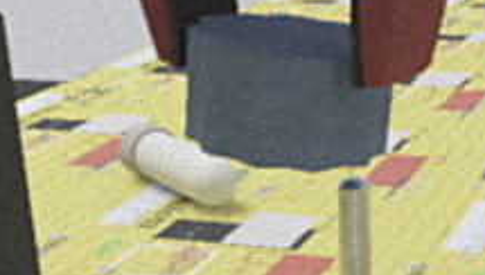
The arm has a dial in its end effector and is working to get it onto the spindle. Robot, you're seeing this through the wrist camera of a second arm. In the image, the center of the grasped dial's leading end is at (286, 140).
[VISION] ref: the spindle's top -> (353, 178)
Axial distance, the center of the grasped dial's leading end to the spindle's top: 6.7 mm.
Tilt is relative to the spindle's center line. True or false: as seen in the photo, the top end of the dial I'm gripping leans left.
False
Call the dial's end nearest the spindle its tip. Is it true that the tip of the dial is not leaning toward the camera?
Yes
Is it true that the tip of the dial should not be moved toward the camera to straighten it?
No
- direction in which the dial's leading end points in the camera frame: [-0.10, 0.90, 0.42]
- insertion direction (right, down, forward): [0.02, 0.92, 0.39]
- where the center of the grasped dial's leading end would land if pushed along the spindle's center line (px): (288, 179)
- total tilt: 7.1°
